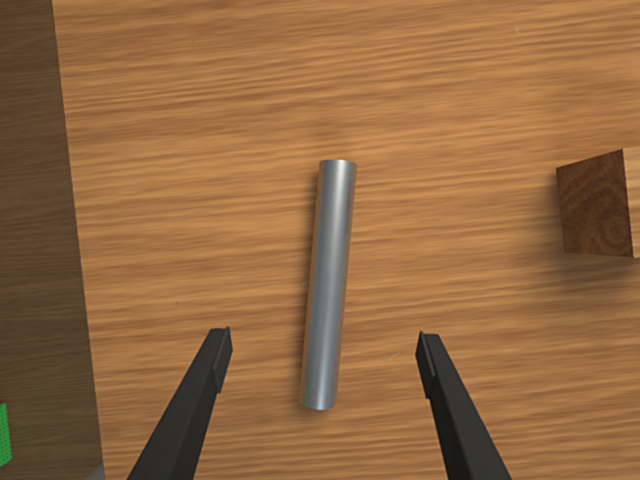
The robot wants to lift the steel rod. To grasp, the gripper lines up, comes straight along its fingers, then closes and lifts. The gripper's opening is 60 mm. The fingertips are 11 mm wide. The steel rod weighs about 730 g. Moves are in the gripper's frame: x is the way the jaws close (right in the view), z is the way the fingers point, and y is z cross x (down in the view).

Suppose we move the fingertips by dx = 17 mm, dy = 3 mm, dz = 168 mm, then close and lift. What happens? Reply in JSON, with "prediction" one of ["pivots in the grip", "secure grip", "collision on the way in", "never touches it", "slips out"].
{"prediction": "pivots in the grip"}
